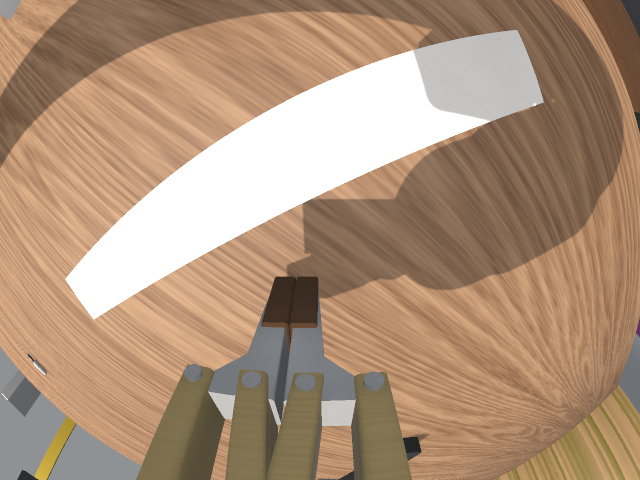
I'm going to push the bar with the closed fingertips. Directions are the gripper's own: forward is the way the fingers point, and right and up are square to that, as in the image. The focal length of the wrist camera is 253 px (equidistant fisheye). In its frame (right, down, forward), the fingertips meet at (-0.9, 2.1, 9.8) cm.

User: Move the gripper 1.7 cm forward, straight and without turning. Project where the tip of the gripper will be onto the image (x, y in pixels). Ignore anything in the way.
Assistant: (300, 273)

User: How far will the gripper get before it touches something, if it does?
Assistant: About 0.7 cm

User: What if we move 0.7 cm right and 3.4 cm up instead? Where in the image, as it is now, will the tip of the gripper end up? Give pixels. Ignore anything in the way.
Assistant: (312, 210)

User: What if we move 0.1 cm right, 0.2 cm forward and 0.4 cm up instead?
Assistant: (299, 281)
